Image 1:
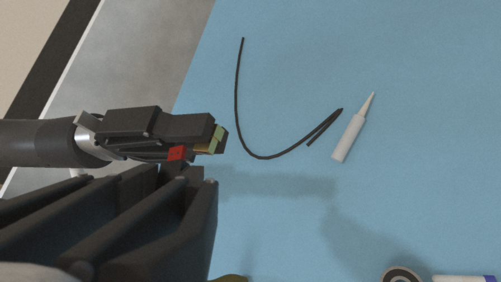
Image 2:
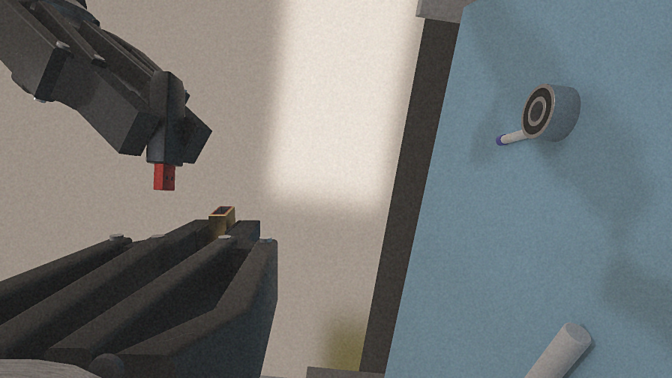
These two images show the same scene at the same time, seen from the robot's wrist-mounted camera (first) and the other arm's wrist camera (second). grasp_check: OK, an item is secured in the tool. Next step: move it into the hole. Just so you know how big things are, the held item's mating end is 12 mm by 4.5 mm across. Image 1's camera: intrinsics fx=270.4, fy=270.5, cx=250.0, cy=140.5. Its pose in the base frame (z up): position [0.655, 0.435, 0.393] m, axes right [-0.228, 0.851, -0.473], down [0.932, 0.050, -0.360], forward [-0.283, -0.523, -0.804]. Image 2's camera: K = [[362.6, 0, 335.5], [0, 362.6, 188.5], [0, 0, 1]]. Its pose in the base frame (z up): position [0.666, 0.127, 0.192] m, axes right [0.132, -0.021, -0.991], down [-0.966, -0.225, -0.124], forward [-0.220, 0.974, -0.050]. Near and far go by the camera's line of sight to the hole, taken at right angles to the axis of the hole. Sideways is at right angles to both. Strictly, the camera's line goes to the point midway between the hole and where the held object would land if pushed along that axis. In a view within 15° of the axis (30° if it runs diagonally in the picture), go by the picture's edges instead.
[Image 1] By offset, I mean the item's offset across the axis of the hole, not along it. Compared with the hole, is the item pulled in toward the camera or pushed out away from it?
Pulled in
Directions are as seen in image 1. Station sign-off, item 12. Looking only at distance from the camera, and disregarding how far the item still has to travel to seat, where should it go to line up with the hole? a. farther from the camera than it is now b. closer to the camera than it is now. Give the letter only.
a
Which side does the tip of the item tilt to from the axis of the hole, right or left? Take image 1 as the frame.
left
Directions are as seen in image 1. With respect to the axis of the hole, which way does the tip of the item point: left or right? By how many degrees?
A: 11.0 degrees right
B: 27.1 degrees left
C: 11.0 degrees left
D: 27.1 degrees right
C
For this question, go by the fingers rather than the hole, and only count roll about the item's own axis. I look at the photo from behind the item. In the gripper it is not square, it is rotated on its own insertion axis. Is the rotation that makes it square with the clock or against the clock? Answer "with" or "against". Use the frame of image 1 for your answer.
with
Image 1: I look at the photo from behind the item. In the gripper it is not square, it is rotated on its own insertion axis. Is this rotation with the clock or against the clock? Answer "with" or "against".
against
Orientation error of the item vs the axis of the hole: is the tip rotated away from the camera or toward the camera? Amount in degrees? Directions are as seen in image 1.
11.0 degrees away
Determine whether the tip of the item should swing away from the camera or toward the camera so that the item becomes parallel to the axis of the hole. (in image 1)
toward
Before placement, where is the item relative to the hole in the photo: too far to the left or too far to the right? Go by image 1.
It's too far to the left.
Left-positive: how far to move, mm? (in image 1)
-18 mm
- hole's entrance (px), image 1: (202, 152)
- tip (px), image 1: (178, 147)
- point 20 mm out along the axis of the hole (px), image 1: (193, 176)
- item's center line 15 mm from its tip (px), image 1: (174, 167)
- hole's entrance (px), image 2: (222, 210)
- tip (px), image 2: (164, 190)
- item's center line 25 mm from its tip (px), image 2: (166, 137)
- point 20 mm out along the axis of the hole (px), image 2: (219, 168)
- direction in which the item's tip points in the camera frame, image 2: [-0.02, 1.00, -0.04]
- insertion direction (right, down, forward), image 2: [-0.02, 0.97, 0.22]
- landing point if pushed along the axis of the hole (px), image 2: (165, 208)
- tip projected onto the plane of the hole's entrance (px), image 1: (183, 136)
